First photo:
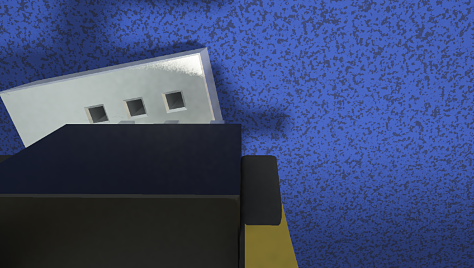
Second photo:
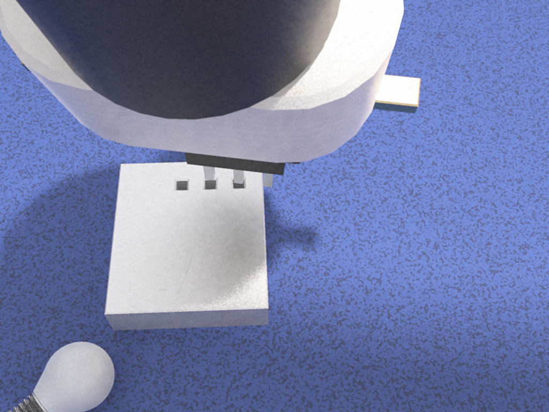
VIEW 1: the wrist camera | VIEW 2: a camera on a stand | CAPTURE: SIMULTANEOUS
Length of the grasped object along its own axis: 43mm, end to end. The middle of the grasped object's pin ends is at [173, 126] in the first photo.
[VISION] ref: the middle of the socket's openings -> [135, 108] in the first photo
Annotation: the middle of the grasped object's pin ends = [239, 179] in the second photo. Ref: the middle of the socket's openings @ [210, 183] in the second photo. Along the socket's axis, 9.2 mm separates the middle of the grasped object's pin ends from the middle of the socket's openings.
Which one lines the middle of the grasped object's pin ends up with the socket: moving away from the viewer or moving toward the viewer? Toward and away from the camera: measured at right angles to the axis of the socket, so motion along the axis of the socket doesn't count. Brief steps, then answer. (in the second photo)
The second photo: leading end at [239, 179], socket at [210, 183]
The first photo: leading end at [173, 126], socket at [135, 108]
Let g be the gap along the axis, d the offset away from the second photo's camera, and s the offset to the right in the second photo
s ≈ 12.1 mm
In the second photo it looks 0.1 mm out along the axis: 0.56 g + 0.83 d - 0.03 s = 0.1
In the first photo it looks -4.1 mm out along the axis: 0.44 g - 0.34 d - 0.83 s = -4.1
Solving: g = 9.2 mm, d = -5.6 mm
Final answer: Away

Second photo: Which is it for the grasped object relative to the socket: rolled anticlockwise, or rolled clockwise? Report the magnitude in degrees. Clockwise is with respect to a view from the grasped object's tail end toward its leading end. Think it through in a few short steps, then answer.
Across its leading end, its midline runs from [205, 175] to [272, 183]
Matched to the socket, that would run from [205, 180] to [273, 178]
So it's rolled about 10° clockwise
Final answer: Clockwise, 10°

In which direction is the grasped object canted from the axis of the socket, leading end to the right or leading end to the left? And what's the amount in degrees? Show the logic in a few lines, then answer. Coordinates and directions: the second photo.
Leading end at [239, 179]
10 mm back along its center line: [238, 165]
If it were straight, that would be at [238, 165]
The difference has a component of 0.0 px to the left
At about 2.55 px/mm, that's 0.0 / 2.55 = 0.0 mm
Its tail end leans asin(0.0 / 10) = 0° that way
Final answer: 0°

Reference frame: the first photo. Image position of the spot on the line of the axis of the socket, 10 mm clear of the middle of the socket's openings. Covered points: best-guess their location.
[122, 119]

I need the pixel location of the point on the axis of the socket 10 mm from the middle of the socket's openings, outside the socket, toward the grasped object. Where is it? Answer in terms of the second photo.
[208, 170]

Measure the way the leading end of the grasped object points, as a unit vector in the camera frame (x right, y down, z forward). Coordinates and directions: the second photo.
[-0.01, 0.53, 0.85]

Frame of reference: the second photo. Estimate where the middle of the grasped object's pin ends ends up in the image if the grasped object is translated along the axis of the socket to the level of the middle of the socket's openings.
[239, 192]

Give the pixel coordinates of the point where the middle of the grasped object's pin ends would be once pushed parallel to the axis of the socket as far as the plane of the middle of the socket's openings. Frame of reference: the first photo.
[180, 116]
